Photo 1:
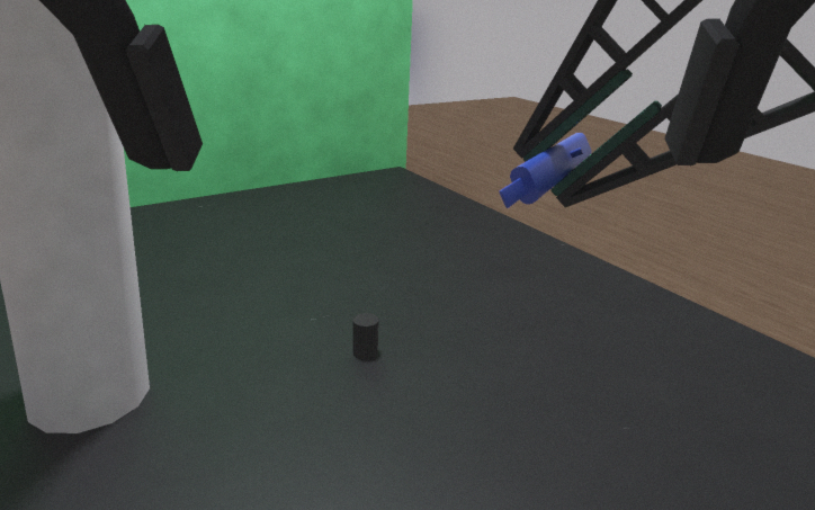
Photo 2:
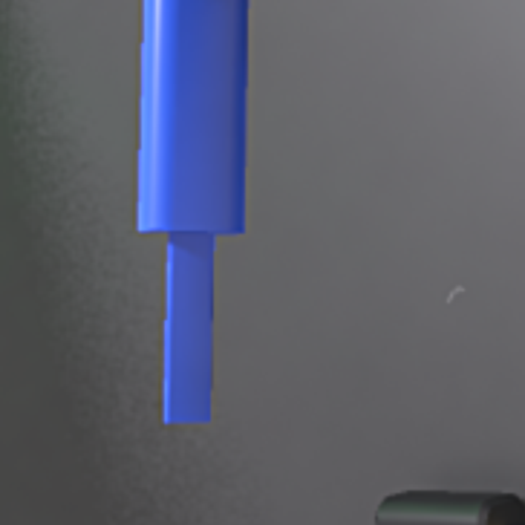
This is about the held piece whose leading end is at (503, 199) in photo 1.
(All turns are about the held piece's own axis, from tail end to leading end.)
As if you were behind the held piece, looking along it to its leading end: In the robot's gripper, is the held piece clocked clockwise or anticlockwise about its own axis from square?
Anticlockwise
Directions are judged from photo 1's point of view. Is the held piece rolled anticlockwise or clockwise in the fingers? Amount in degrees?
18° clockwise
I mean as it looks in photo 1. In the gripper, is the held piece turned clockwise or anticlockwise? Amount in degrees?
18° clockwise
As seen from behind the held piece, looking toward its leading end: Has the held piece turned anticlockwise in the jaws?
Yes
